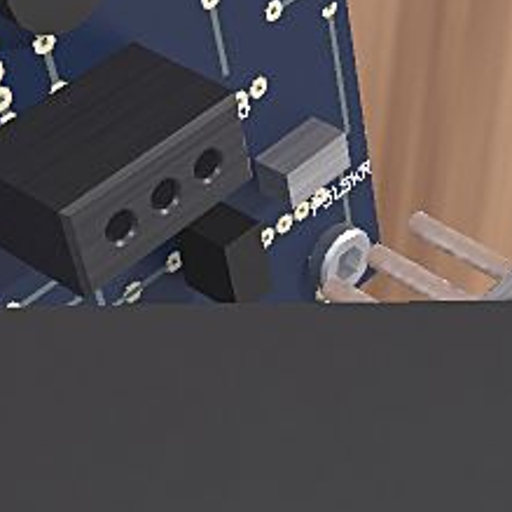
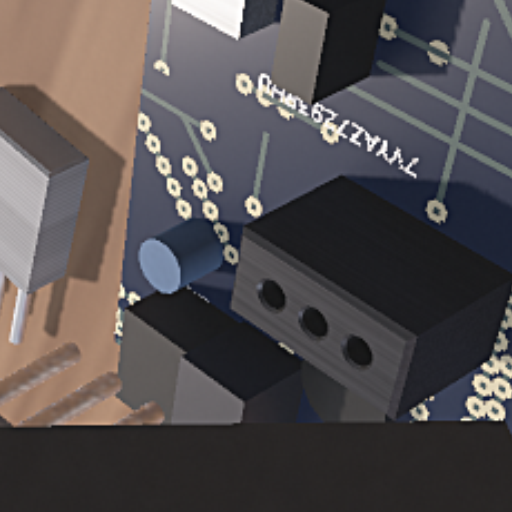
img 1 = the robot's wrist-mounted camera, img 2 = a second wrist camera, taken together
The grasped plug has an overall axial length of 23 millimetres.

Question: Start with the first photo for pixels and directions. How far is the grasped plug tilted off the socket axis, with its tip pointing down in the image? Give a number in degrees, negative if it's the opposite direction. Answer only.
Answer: -1.5

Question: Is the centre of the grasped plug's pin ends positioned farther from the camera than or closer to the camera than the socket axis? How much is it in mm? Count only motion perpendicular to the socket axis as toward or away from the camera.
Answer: Farther, 2.2 mm
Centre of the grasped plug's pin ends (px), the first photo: [374, 254]
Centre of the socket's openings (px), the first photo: [165, 196]
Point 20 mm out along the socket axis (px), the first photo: [415, 333]
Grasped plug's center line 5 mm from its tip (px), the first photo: [437, 290]
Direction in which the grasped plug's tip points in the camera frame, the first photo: [-0.78, -0.40, 0.48]
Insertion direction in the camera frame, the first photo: [-0.80, -0.38, 0.47]
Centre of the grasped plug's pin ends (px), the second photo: [113, 381]
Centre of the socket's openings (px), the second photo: [313, 323]
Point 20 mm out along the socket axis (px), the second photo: [74, 460]
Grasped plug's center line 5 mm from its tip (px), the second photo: [52, 417]
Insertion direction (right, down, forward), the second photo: [0.81, -0.40, 0.43]
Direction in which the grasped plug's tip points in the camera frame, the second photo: [0.79, -0.41, 0.45]
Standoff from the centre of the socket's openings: 13.7 mm
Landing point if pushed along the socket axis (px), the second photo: [271, 293]
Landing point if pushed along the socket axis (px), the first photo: [209, 167]
